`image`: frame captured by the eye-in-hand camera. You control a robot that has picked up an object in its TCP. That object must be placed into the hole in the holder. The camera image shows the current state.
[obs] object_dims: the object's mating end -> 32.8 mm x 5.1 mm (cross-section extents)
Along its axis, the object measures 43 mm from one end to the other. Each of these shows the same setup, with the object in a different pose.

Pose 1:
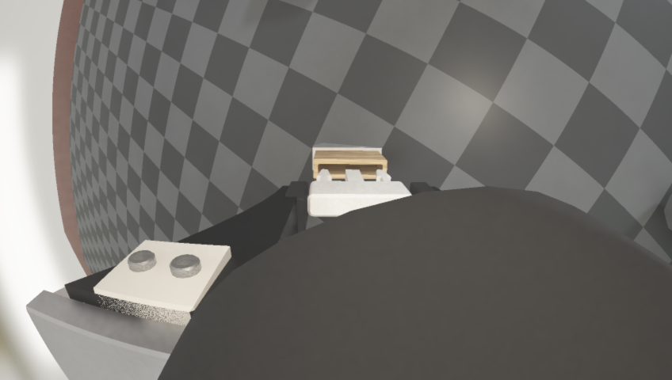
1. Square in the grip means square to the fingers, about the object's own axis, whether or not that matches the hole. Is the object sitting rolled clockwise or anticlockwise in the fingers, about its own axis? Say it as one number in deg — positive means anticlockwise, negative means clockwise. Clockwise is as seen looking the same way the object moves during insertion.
0
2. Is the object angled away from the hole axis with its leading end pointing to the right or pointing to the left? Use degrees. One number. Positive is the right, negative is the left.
0
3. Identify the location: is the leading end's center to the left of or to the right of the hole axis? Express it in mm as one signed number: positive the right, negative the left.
0
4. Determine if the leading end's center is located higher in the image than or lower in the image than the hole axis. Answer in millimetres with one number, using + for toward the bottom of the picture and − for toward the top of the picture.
0
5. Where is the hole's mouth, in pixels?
(350, 169)
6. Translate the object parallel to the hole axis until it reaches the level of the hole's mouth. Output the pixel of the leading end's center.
(350, 169)
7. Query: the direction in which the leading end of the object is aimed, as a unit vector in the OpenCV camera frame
[-0.01, -0.28, 0.96]
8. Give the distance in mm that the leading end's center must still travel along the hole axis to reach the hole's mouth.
Hard to tell when looking along the axis: about 6 to 22 mm. A side view would help.

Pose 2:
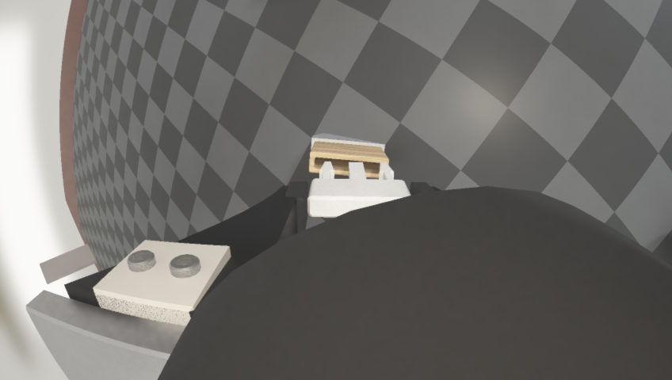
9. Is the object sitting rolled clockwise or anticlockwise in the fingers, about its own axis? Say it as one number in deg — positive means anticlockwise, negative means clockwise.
0
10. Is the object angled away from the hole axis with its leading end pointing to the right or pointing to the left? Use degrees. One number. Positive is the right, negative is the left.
1
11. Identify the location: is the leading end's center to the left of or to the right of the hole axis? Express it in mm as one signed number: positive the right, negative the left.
3
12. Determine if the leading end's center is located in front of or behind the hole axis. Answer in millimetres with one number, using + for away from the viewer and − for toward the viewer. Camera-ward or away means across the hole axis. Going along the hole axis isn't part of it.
1
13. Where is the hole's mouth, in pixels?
(349, 165)
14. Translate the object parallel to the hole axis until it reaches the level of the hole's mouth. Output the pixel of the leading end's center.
(355, 166)
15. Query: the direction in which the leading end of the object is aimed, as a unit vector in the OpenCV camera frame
[0.04, -0.38, 0.92]
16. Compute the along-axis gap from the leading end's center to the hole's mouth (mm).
2 mm

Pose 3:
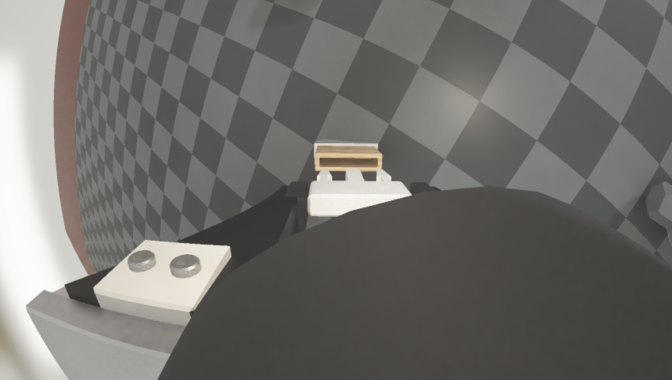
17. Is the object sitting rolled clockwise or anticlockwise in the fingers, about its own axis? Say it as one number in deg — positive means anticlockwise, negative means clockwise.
0
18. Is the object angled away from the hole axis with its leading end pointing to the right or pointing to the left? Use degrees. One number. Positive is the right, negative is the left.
0
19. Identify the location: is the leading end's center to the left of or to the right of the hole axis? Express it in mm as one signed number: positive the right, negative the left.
0
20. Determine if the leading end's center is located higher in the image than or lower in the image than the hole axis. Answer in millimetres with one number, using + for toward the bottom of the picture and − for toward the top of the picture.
0
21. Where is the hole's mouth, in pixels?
(348, 162)
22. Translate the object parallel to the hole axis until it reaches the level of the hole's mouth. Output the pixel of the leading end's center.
(348, 162)
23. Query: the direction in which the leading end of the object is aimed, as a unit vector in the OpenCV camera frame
[0.00, -0.29, 0.96]
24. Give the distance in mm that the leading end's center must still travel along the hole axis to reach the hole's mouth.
Hard to tell when looking along the axis: about 22 to 39 mm. A side view would help.

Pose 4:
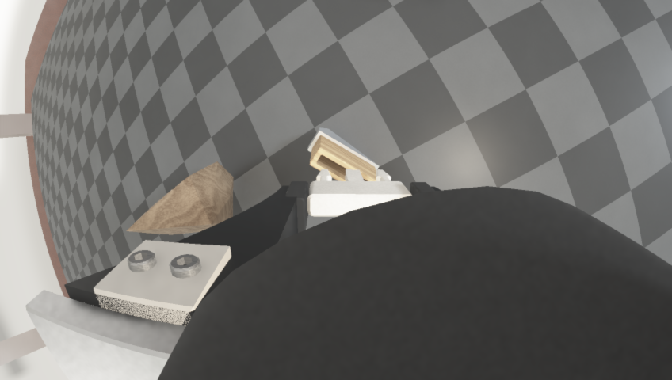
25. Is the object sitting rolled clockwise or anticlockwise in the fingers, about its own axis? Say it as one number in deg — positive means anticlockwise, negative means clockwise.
0
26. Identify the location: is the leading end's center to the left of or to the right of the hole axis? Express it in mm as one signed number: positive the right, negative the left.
2
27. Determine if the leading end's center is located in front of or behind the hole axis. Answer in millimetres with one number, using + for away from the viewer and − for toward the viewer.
-2
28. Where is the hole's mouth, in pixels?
(347, 175)
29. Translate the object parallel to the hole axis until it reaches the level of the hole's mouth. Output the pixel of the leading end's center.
(351, 169)
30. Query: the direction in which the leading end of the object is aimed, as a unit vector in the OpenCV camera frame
[-0.01, -0.28, 0.96]
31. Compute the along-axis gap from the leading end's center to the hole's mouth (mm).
6 mm

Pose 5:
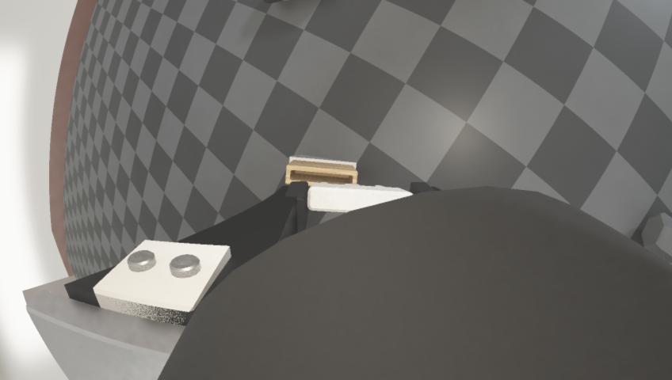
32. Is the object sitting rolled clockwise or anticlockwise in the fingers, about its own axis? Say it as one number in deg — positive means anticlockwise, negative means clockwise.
-3
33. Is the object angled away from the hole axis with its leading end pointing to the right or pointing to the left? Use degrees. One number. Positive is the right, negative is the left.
0
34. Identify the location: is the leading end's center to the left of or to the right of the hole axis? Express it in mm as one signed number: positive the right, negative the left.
15
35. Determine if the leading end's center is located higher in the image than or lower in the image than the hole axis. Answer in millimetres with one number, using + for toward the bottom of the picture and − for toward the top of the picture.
3
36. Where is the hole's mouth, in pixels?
(321, 177)
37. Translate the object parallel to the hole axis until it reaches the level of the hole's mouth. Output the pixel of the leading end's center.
(348, 183)
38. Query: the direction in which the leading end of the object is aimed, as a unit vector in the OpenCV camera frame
[-0.02, -0.09, 1.00]
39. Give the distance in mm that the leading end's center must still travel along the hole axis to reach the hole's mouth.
Hard to tell when looking along the axis: about 11 to 28 mm. A side view would help.

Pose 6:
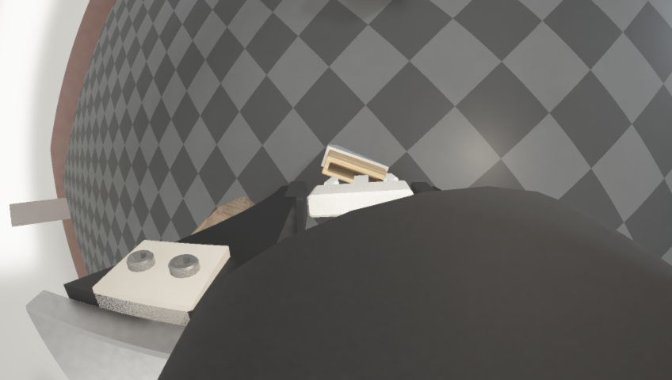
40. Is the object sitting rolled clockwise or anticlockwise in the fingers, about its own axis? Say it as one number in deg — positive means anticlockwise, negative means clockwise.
5
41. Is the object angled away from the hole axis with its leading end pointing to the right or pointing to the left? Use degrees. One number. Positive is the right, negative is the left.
5
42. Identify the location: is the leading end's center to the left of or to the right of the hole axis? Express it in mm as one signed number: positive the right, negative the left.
1
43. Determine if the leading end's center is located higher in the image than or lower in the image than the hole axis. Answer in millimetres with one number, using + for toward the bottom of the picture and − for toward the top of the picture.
-3
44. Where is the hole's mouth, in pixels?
(357, 176)
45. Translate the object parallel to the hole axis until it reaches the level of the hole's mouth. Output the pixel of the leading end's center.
(359, 171)
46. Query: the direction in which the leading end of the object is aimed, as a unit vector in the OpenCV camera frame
[0.12, -0.20, 0.97]
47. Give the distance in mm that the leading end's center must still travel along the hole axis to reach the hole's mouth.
Hard to tell when looking along the axis: about 16 to 33 mm. A side view would help.

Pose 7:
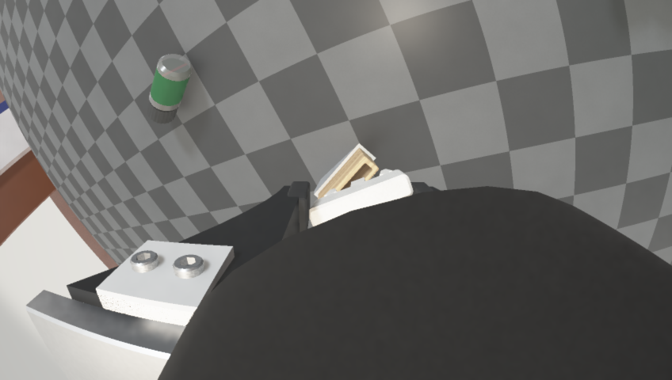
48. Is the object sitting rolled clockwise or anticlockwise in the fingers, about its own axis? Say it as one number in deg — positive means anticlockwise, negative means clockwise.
22
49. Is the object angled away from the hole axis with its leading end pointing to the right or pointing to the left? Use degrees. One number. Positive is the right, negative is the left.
3
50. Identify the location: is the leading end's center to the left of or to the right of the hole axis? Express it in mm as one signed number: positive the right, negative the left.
7
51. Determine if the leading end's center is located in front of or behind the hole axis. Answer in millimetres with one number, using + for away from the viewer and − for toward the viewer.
-4
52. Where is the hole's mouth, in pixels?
(347, 190)
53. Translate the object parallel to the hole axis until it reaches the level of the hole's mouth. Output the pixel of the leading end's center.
(357, 179)
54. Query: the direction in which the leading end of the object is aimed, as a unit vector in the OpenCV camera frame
[0.09, -0.15, 0.98]
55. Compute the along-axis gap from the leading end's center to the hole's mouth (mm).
9 mm

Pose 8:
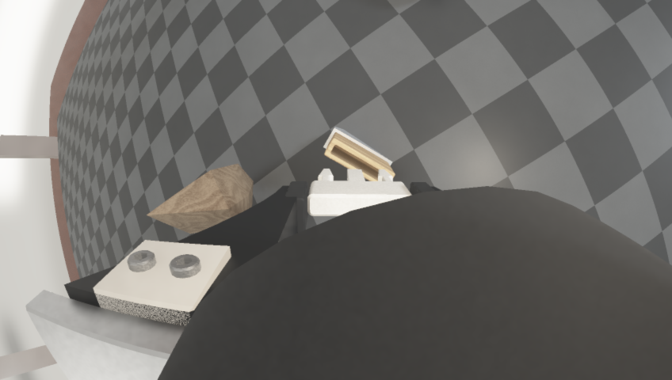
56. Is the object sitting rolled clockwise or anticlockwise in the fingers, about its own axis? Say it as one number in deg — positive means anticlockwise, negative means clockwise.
0
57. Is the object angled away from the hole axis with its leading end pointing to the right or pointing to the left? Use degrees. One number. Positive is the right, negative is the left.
-2
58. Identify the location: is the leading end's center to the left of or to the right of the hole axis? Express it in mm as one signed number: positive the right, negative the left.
-3
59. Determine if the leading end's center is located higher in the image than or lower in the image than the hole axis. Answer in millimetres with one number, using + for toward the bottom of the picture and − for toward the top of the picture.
1
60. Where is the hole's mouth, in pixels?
(360, 164)
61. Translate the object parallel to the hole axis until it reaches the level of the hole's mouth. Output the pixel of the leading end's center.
(353, 167)
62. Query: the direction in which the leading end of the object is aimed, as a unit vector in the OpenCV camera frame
[0.02, -0.29, 0.96]
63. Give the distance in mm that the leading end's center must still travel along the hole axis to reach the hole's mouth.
Hard to tell when looking along the axis: about 9 to 26 mm. A side view would help.
